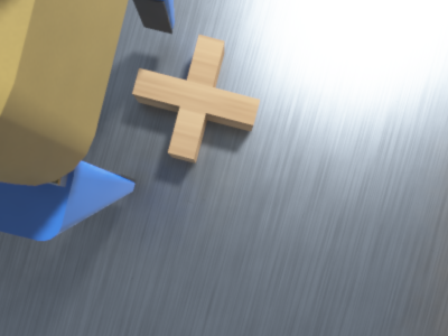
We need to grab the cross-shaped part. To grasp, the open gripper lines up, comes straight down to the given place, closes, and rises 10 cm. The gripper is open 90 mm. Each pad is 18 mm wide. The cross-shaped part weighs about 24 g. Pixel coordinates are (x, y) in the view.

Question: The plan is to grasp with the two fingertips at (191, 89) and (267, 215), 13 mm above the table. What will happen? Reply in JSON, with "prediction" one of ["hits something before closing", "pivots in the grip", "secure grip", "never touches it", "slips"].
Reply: {"prediction": "hits something before closing"}
